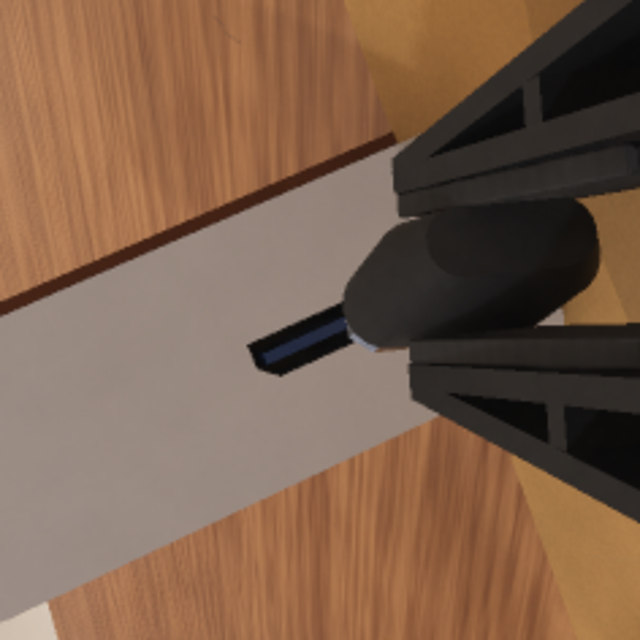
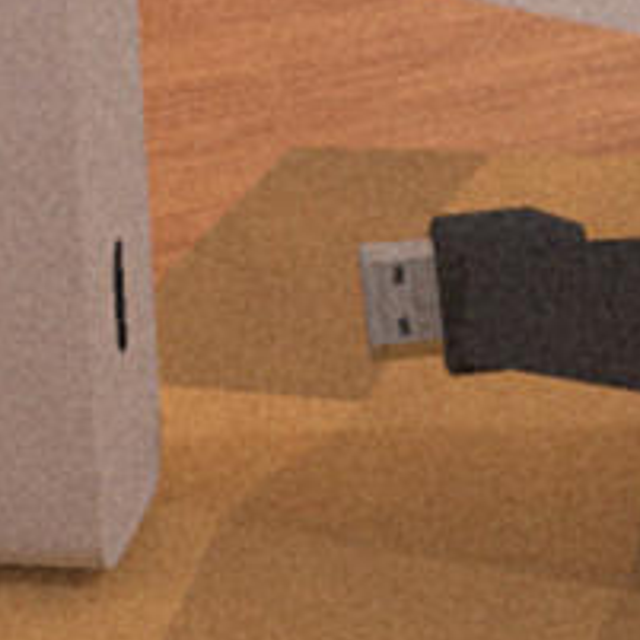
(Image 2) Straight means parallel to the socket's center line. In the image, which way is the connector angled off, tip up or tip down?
Tip down

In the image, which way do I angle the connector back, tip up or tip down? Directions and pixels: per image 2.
Tip up

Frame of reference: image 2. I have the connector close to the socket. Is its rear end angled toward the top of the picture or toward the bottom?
Top

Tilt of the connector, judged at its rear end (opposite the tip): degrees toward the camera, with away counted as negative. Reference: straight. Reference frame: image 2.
-12°

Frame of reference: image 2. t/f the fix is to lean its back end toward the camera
true

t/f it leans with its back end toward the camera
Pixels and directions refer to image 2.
false
